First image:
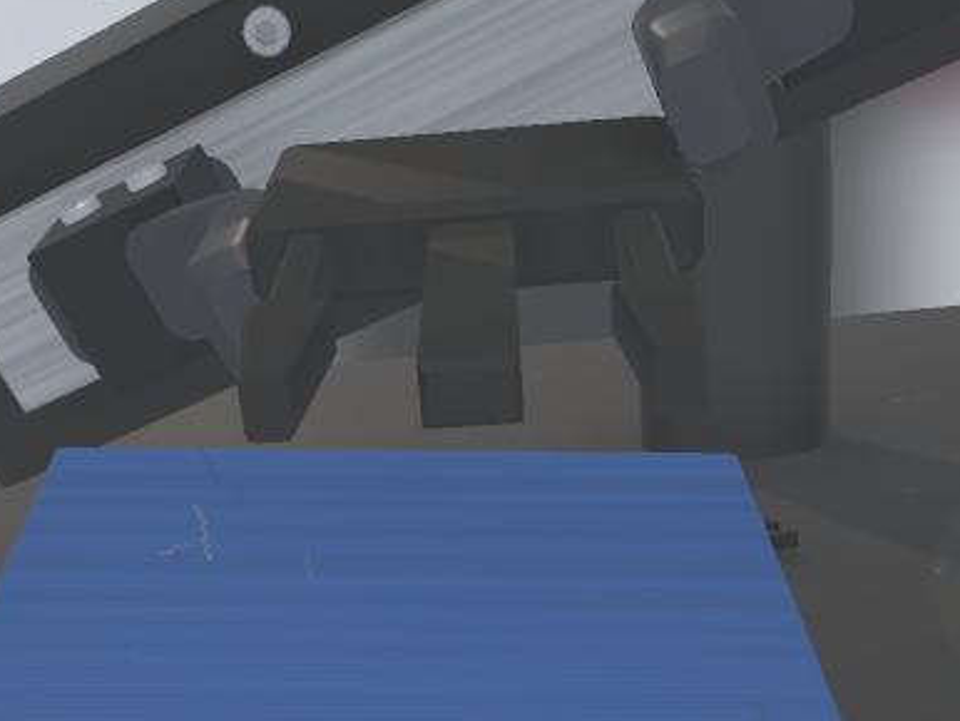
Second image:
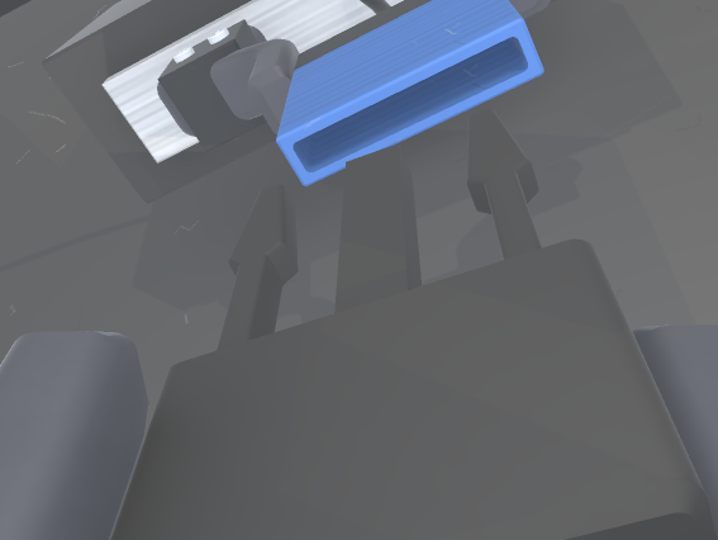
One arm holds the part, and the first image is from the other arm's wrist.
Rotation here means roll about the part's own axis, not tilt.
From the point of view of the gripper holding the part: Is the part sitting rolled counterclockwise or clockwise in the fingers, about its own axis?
Counterclockwise
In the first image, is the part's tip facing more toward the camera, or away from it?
Toward
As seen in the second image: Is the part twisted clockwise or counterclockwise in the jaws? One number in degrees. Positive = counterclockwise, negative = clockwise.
21
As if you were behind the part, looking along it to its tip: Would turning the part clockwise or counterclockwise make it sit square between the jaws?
Clockwise
